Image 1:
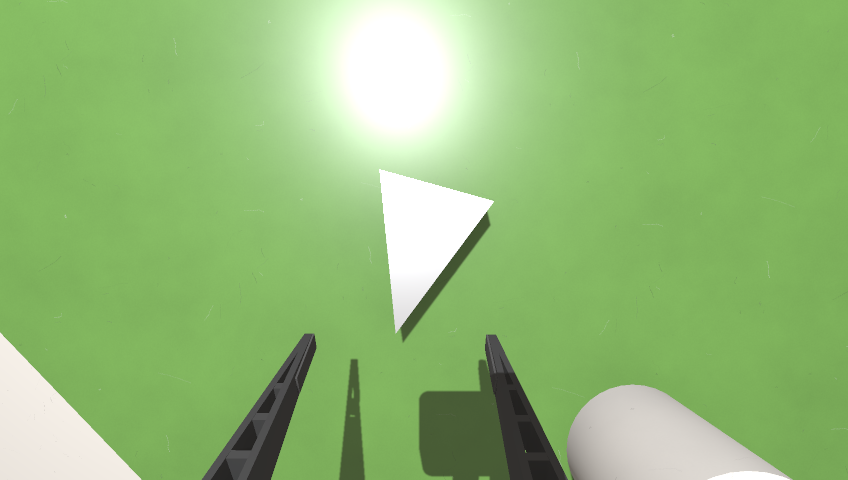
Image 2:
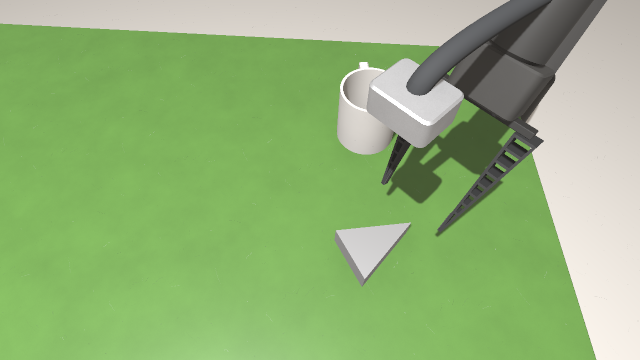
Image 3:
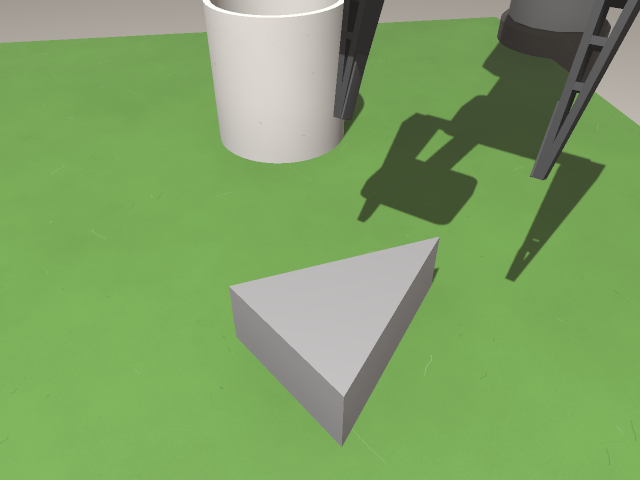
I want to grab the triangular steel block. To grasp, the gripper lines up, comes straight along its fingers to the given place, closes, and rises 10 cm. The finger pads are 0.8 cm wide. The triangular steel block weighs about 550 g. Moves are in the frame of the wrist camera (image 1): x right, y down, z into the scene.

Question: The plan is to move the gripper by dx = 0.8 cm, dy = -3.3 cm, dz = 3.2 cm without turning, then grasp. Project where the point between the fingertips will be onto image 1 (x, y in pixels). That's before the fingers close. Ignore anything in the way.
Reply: (420, 257)

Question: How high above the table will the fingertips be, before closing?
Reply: 3.9 cm

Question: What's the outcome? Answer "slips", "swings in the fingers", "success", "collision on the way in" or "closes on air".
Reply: closes on air
